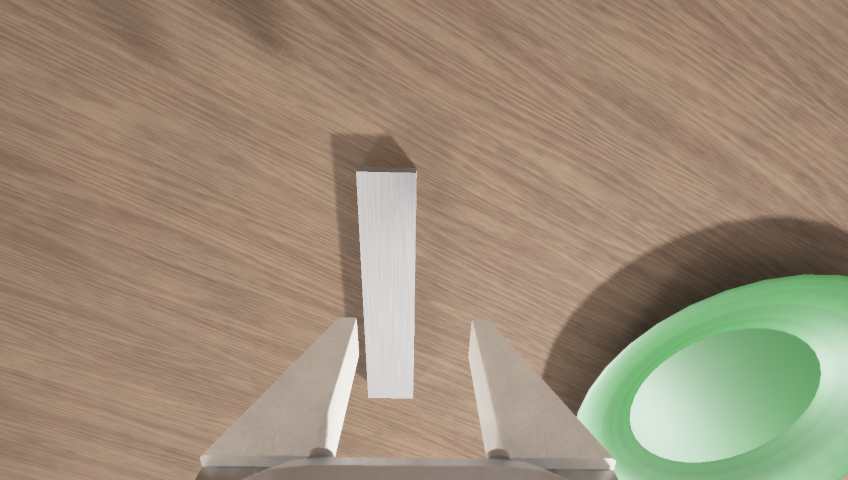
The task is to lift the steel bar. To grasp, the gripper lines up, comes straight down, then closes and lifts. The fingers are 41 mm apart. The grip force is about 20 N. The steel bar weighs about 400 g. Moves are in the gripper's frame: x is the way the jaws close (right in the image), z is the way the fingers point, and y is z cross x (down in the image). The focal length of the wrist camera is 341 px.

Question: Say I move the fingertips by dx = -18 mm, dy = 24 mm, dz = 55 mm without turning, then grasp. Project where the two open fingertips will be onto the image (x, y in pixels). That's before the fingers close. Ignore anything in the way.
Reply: (343, 306) and (419, 307)

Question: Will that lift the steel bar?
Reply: No

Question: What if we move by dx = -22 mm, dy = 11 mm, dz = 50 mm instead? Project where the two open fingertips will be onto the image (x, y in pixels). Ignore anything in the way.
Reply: (332, 289) and (412, 290)

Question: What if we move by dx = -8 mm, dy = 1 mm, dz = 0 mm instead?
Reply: (336, 338) and (448, 339)
